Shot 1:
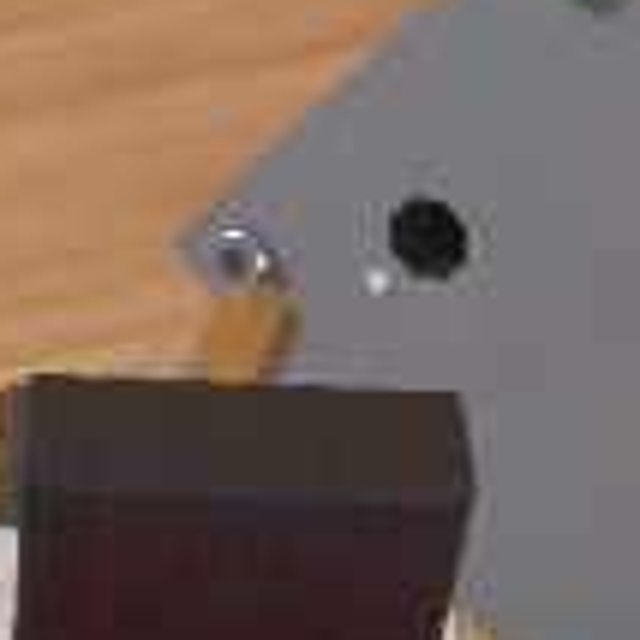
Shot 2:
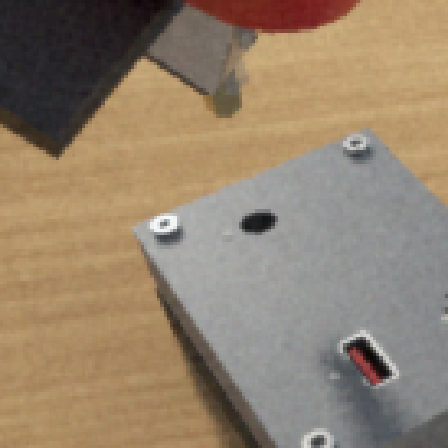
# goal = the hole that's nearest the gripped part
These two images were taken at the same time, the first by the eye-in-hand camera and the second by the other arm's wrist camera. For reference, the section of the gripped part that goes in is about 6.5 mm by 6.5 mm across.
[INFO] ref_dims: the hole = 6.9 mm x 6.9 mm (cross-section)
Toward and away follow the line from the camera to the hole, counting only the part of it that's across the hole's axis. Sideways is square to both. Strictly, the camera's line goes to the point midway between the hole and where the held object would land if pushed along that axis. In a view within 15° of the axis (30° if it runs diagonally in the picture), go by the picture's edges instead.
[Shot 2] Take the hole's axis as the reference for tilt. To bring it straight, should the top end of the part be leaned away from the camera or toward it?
Lean it 19 degrees away from the camera.
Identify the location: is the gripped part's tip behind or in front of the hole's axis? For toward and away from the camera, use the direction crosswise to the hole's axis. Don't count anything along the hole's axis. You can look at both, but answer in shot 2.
behind
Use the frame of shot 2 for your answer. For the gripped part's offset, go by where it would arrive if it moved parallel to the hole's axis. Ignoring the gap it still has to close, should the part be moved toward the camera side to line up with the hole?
Yes
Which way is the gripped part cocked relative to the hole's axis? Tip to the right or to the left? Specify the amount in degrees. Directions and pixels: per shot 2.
Unclear from this view: probably between 23° left and 7° right. A closer look or another angle would help.
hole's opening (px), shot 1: [428, 239]
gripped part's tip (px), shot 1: [260, 315]
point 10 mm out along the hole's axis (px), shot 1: [373, 277]
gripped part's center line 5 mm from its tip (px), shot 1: [240, 356]
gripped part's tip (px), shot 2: [224, 104]
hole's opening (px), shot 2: [258, 222]
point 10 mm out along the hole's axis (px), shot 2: [246, 183]
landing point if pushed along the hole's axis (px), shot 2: [258, 214]
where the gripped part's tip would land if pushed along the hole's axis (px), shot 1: [419, 209]
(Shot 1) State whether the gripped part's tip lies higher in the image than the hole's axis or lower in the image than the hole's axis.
higher
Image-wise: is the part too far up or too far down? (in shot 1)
Too far up
